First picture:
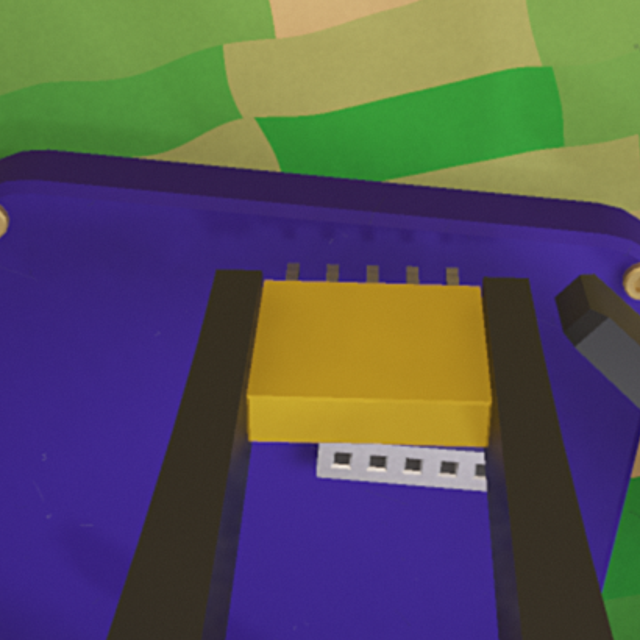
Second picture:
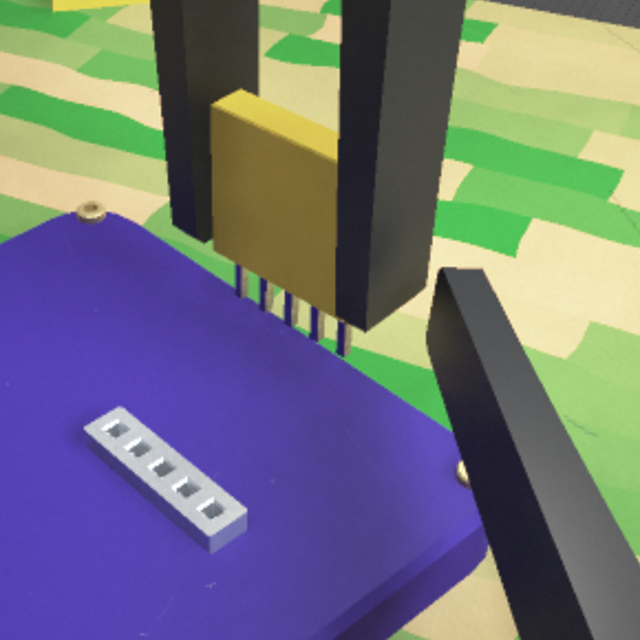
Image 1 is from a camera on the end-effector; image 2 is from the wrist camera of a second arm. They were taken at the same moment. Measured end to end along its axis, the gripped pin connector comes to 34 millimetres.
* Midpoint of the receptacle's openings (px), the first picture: (413, 466)
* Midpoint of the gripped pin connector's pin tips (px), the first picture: (372, 270)
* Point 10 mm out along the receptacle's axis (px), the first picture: (413, 511)
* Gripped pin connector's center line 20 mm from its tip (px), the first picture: (370, 354)
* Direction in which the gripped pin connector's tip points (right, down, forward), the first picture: [-0.01, -0.53, 0.85]
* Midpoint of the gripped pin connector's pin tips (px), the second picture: (290, 323)
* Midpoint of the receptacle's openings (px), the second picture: (162, 467)
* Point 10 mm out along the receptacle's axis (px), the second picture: (158, 413)
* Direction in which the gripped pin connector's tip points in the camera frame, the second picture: [0.05, 0.79, 0.61]
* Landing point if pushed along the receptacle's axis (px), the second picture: (290, 331)
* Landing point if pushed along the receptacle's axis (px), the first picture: (372, 264)
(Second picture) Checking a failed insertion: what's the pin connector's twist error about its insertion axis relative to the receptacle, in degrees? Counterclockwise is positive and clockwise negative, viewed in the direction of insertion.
4.2°
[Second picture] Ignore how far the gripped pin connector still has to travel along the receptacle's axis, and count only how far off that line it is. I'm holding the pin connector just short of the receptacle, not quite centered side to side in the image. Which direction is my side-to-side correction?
Leftward.
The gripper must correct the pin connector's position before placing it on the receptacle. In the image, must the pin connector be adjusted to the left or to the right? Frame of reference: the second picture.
To the left
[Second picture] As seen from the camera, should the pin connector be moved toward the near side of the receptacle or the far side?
near
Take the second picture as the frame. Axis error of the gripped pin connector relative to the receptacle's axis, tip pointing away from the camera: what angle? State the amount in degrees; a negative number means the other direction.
-0.7
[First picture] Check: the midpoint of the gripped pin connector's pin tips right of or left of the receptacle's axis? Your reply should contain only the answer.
Left
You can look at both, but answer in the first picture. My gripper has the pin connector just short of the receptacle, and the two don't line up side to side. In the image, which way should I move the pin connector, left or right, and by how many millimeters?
Right, 5.5 mm
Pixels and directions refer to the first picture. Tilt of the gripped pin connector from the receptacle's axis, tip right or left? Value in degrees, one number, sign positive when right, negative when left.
-0.1
